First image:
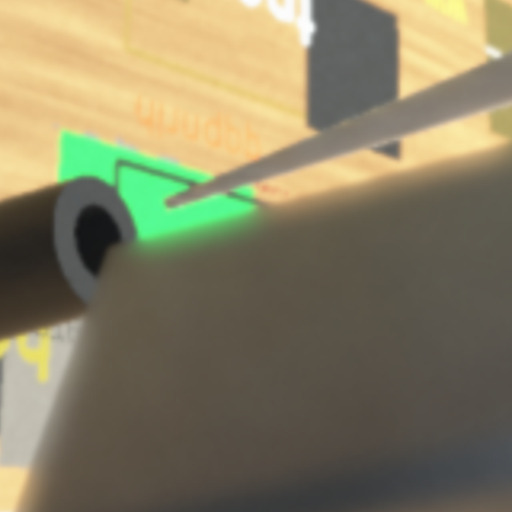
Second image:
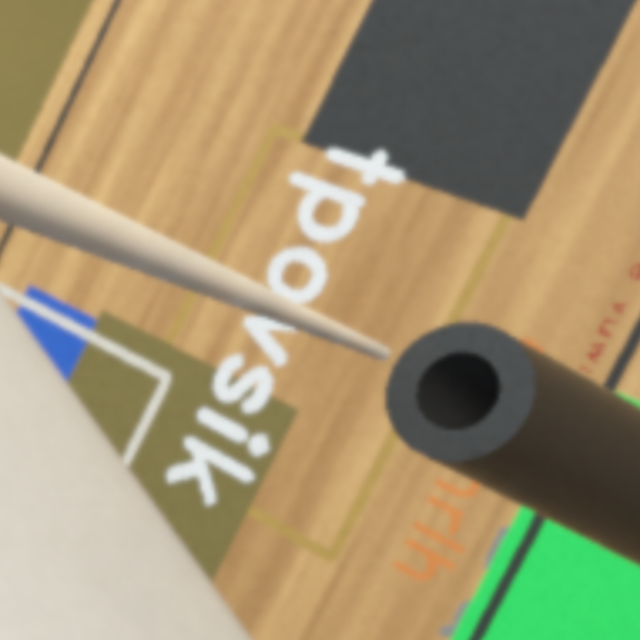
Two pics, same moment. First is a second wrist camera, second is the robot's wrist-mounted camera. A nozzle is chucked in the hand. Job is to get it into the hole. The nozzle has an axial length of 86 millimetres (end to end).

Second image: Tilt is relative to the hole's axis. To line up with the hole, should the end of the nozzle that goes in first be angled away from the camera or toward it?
away
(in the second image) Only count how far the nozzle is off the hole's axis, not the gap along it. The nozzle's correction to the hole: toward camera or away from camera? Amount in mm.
Toward camera, 1.4 mm.
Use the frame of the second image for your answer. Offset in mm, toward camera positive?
-1.4 mm
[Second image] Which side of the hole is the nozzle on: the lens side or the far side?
the far side
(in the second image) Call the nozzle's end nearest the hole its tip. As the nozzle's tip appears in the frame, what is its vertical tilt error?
Tip tilted up
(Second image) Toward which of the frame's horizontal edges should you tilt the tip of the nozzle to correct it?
Toward the bottom edge
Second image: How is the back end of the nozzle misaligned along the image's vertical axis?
Tilted down
